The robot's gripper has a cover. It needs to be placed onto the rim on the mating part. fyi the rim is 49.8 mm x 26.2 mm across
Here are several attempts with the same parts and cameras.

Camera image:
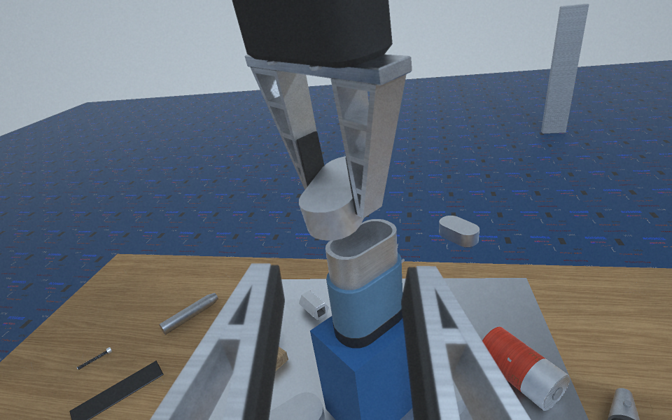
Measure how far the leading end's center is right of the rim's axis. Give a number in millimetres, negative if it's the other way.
-9
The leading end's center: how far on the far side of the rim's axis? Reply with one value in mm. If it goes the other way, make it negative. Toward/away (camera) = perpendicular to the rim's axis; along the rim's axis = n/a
-15
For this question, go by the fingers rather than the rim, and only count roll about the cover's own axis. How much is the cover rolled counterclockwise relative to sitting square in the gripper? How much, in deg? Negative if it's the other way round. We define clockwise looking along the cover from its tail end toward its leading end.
26
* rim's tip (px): (361, 237)
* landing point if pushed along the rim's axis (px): (349, 253)
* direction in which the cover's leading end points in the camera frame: [0.22, 0.79, 0.57]

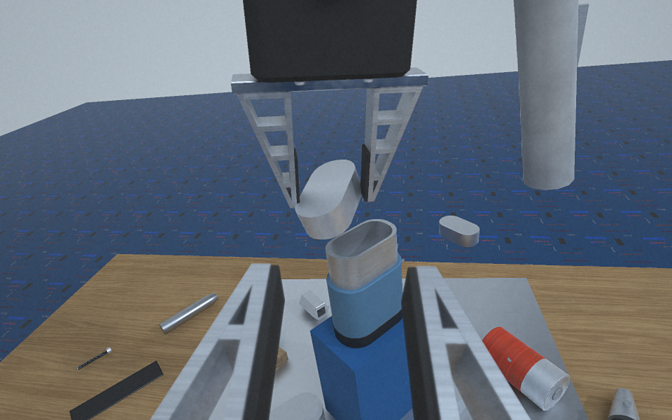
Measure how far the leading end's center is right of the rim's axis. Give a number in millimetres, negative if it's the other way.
-14
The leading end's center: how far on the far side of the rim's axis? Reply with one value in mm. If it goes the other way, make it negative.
10
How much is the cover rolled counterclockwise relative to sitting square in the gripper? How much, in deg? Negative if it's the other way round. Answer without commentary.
-28
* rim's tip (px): (361, 237)
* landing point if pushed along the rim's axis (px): (338, 232)
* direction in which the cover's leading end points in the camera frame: [0.32, 0.73, 0.60]

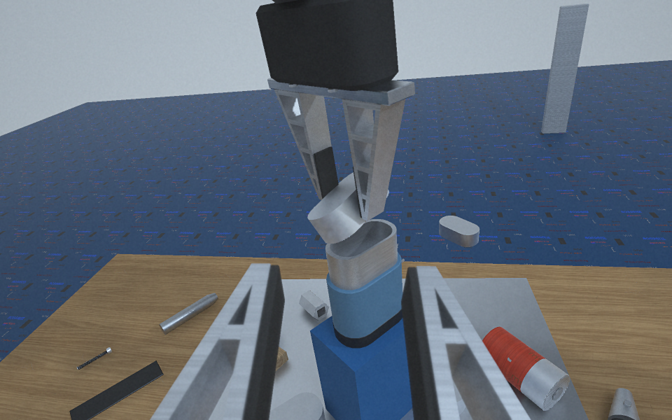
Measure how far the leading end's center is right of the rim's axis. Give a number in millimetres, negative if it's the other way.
-1
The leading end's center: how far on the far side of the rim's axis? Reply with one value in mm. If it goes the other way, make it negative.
3
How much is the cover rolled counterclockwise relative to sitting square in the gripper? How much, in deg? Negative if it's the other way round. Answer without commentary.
10
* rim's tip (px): (361, 237)
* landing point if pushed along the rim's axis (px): (359, 235)
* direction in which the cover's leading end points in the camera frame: [0.54, 0.78, 0.31]

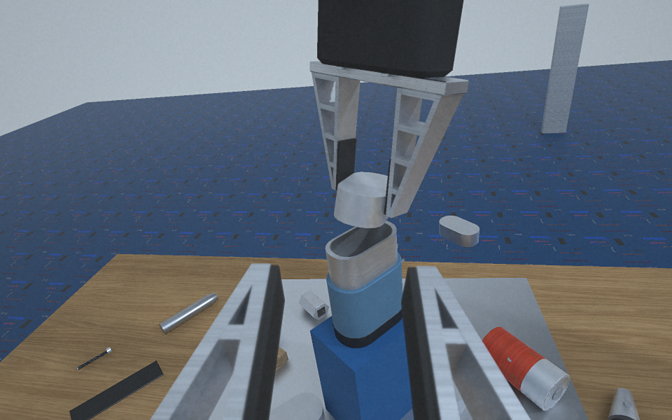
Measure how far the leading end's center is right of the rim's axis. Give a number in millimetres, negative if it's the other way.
4
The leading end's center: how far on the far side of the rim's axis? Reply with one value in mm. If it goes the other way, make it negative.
3
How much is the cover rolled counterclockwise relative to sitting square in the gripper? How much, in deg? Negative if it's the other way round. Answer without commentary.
31
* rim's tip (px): (361, 237)
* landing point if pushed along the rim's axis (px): (367, 234)
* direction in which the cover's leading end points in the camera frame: [-0.13, 0.93, 0.35]
